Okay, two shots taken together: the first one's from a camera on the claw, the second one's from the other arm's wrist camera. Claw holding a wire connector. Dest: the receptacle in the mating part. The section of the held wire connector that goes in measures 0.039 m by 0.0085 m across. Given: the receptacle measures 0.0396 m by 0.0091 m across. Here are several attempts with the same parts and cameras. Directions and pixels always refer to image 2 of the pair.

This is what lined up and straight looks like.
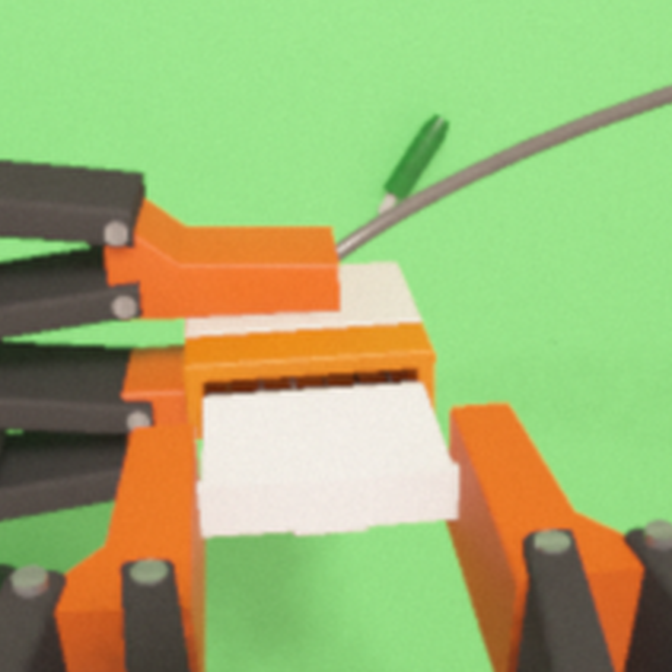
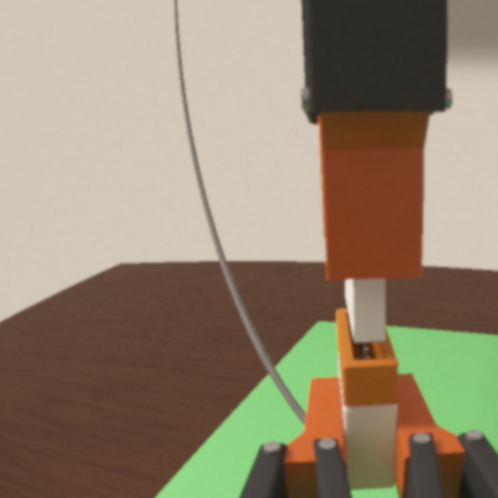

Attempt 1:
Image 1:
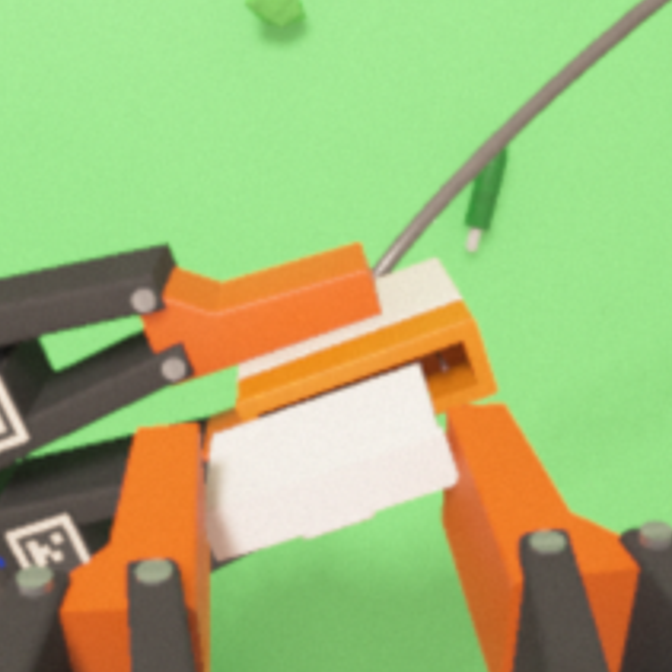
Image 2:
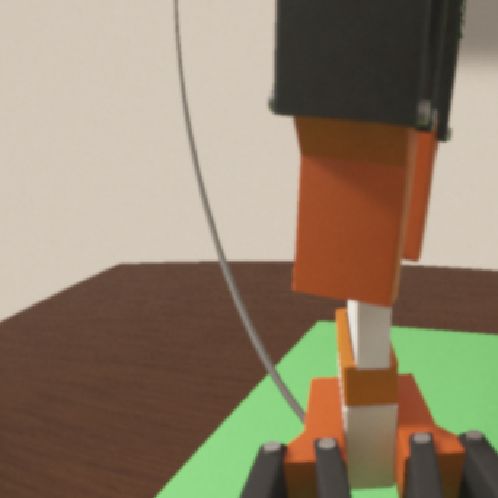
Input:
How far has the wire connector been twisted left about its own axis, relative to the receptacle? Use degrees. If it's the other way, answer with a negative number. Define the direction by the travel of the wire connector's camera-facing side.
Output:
0
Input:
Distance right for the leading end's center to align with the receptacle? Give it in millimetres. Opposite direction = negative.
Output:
-1
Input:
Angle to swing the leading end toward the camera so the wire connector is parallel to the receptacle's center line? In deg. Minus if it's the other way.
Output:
2
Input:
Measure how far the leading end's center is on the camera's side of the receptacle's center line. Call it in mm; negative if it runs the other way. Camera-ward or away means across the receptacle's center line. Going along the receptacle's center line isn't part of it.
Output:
9
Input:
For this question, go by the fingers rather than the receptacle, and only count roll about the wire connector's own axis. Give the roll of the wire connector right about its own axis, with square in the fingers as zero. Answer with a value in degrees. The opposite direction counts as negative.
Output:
18

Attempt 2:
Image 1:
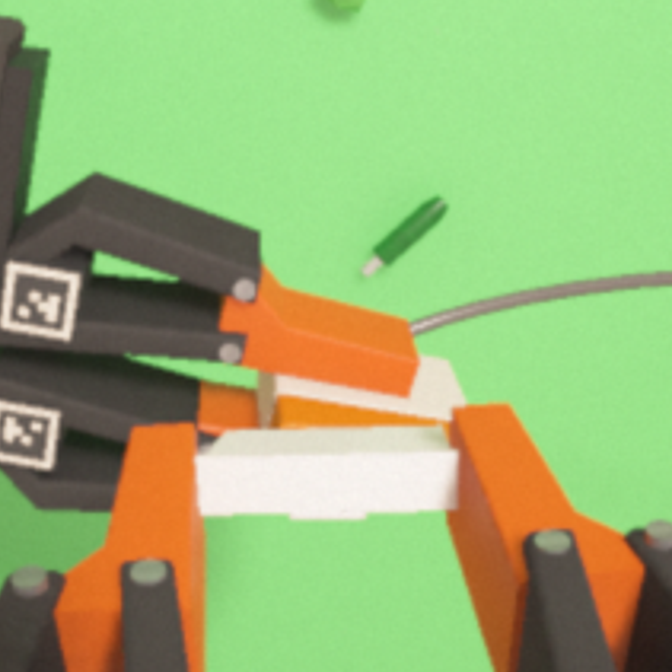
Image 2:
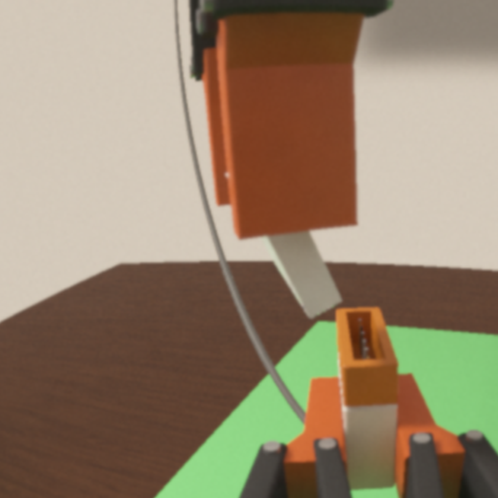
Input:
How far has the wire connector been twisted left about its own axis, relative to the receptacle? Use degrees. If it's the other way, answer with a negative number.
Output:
-15
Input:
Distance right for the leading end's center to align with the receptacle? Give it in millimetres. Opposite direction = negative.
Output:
17
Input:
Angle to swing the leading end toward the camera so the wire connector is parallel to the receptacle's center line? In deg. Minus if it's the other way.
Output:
15
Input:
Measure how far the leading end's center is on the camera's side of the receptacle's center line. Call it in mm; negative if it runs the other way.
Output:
17
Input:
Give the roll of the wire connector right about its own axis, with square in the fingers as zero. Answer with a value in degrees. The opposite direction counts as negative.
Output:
-1

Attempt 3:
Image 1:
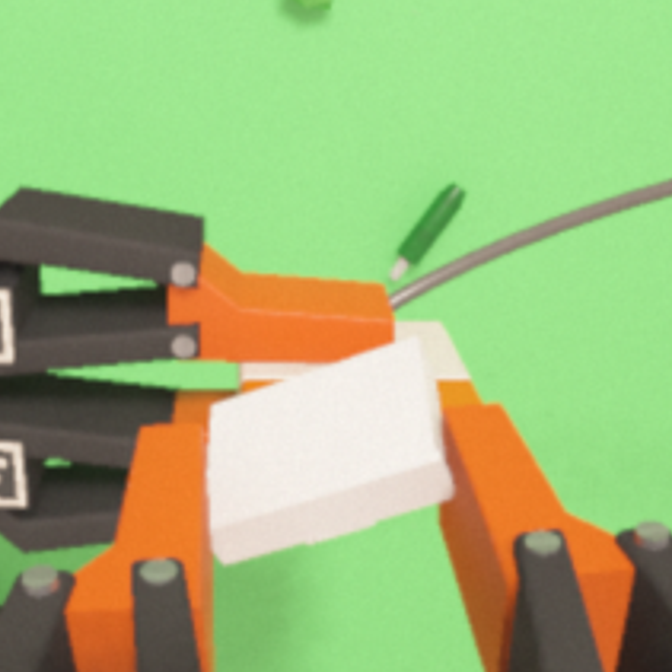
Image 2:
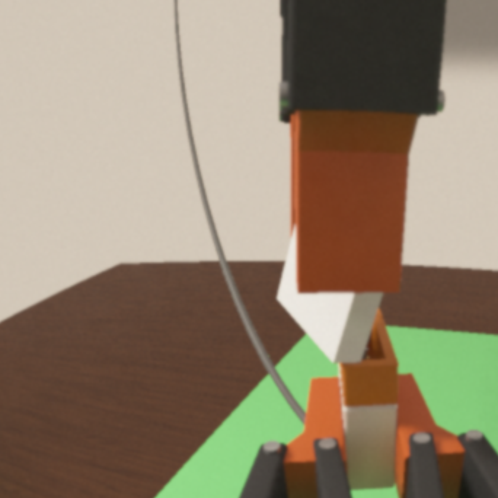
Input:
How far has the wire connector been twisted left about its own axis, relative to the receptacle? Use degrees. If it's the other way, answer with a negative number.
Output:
-26
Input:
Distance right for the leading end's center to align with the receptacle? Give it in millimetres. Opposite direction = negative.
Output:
15
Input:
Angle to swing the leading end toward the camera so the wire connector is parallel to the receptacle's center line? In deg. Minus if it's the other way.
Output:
2
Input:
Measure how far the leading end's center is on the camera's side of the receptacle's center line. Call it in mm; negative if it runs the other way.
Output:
10
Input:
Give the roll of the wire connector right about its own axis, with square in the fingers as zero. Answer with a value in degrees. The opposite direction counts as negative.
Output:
23

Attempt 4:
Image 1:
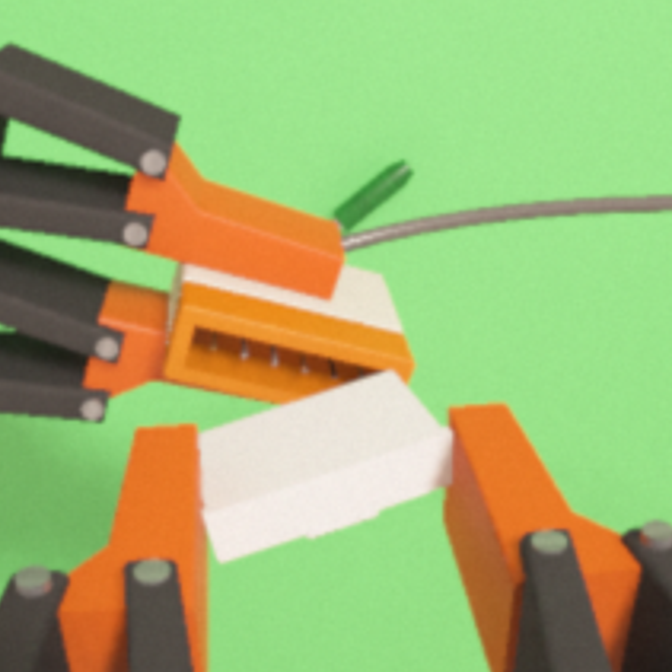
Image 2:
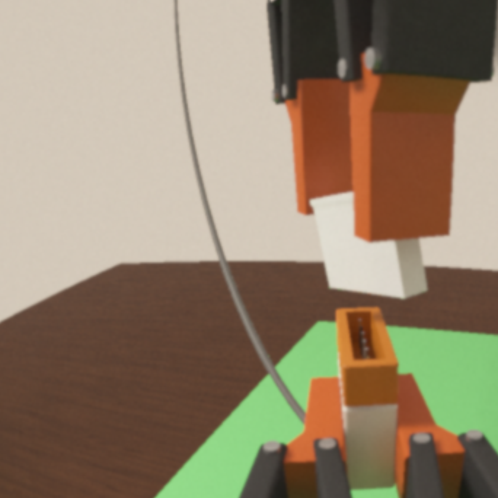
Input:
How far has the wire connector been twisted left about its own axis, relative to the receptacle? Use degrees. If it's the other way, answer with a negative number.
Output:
-31
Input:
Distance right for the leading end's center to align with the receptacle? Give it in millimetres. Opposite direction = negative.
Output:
-4
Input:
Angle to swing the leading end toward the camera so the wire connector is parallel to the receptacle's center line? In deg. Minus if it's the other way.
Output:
-5
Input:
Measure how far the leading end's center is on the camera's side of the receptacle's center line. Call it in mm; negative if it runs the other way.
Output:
-1
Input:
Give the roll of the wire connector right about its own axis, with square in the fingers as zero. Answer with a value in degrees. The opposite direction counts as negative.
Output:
12

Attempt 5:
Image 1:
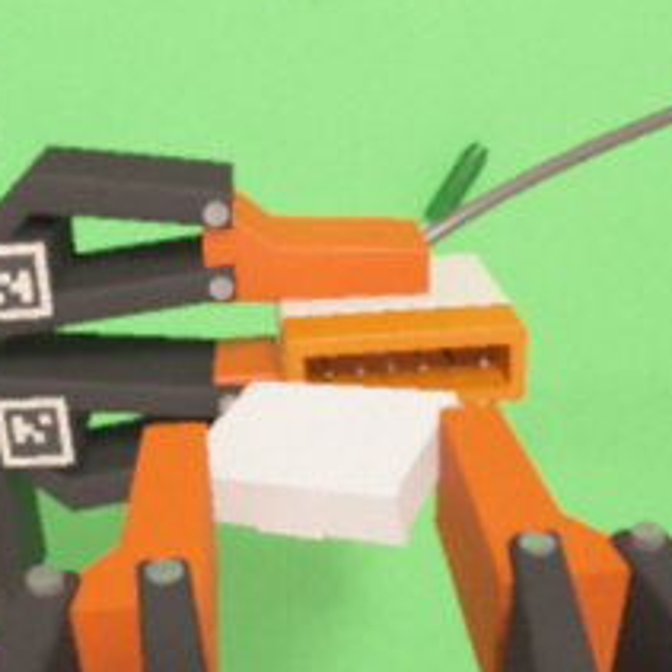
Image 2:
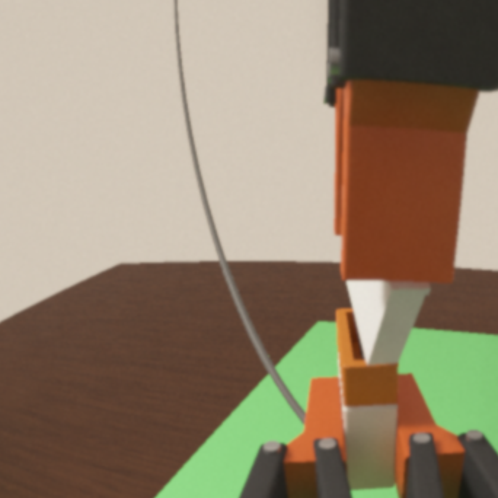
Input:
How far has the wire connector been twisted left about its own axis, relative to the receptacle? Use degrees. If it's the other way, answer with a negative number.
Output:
-9
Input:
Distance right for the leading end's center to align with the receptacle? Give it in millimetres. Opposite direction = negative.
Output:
-1
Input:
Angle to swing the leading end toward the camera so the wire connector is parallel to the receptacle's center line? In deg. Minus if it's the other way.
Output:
30
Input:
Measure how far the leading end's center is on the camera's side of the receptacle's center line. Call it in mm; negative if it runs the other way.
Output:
12
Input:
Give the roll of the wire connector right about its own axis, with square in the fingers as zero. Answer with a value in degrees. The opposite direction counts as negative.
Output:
11
